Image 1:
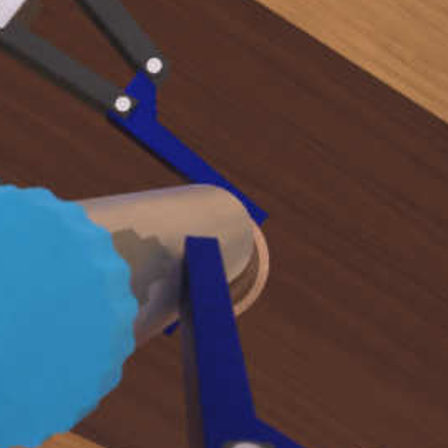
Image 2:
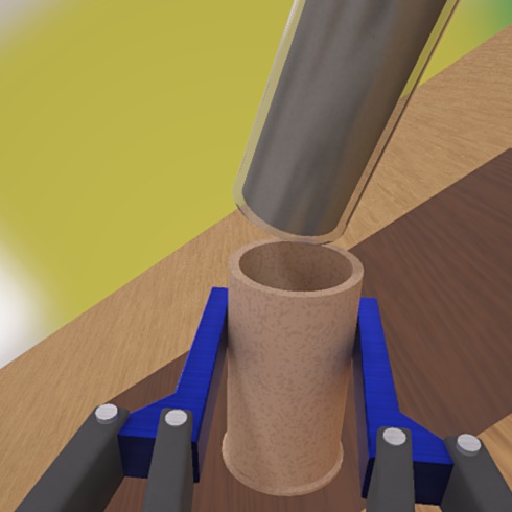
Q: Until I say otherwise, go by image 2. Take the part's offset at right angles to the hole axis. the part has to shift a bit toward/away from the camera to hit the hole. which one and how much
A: away, 7.1 mm

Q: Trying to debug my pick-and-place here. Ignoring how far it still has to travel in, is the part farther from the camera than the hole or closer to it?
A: Closer

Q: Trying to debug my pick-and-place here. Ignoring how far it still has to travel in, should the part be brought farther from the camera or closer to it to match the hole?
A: Farther

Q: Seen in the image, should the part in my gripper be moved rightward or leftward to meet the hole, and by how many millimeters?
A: Rightward, 2.8 mm

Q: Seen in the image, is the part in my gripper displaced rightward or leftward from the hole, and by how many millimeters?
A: Leftward, 2.8 mm

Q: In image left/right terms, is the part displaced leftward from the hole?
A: Yes

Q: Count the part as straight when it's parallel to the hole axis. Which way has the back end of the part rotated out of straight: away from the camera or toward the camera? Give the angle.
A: Toward the camera, 11.2°

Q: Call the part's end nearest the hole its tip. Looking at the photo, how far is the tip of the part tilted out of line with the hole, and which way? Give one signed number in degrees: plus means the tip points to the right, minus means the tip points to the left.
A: -16.5°

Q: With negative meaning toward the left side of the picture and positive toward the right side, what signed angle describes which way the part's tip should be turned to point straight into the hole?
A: +16.5°
